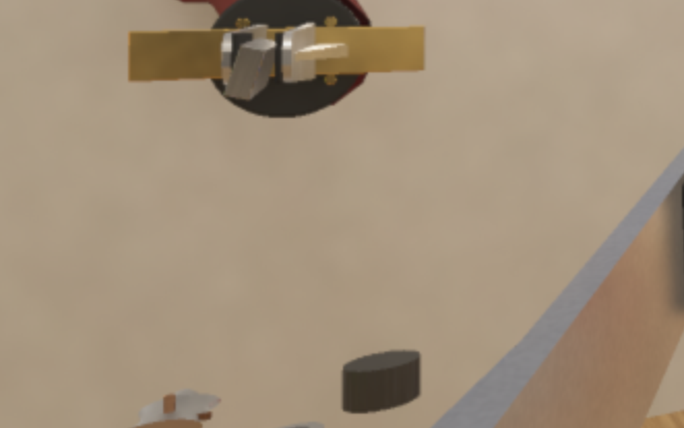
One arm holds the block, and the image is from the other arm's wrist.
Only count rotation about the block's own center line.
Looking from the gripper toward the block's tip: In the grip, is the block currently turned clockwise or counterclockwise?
Counterclockwise

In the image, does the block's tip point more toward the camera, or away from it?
Toward

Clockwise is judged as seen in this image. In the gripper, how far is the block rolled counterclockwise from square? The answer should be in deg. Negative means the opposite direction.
-15.8
